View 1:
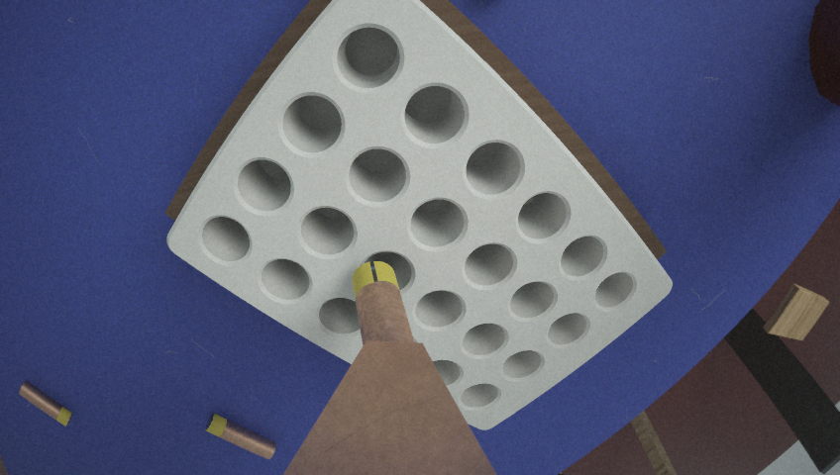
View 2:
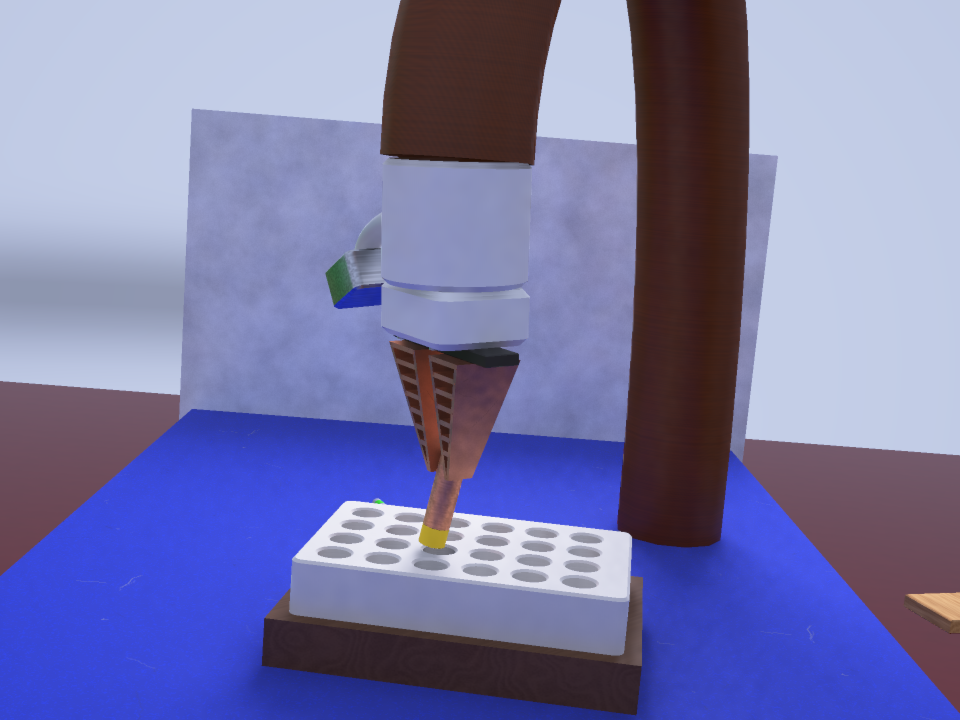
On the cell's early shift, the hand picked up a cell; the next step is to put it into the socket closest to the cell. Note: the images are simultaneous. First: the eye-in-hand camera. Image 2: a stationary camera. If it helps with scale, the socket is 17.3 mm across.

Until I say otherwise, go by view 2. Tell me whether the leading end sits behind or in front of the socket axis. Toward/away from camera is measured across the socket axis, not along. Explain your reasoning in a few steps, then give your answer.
View 2: leading end at [431, 543], socket at [439, 549]
View 1: leading end at [373, 277], socket at [386, 275]
Let g be the gap along the axis, d the offset away from view 2's camera, and s the offset to the right in view 2
s ≈ -4.3 mm
In view 2 it looks 2.3 mm out along the axis: 0.95 g + 0.31 d = 2.3
In view 1 it looks 0.6 mm out along the axis: 0.57 g - 0.69 d + 0.45 s = 0.6
Solving: g = 2.9 mm, d = -1.3 mm
Answer: in front
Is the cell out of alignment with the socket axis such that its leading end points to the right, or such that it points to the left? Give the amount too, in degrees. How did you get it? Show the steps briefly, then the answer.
Leading end at [431, 543]
30 mm back along its center line: [445, 489]
If it were straight, that would be at [435, 488]
The difference has a component of 10.2 px to the right
At about 1.93 px/mm, that's 10.2 / 1.93 = 5.3 mm
Its rear end leans asin(5.3 / 30) = 10° that way, so its leading end points to the left
Answer: left, 10°
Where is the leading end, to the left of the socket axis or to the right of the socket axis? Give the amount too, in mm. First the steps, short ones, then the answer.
Leading end at [431, 543], socket at [439, 549]
Gap along the axis ≈ 2.9 mm
Pushed straight in, it lands at [430, 549]
Its miss has a component of 8.2 px to the left
Scale that way ≈ 1.91 px/mm
Offset = 8.2 / 1.91 = 4.3 mm
Answer: left, 4.3 mm
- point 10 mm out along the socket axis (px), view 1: [386, 293]
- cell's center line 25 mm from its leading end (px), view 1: [386, 333]
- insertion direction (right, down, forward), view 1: [-0.08, -0.50, 0.86]
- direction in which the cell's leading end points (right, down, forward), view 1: [-0.22, -0.57, 0.79]
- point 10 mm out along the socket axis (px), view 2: [440, 530]
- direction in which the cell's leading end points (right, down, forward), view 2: [-0.25, 0.96, 0.15]
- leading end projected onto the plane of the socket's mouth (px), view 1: [373, 272]
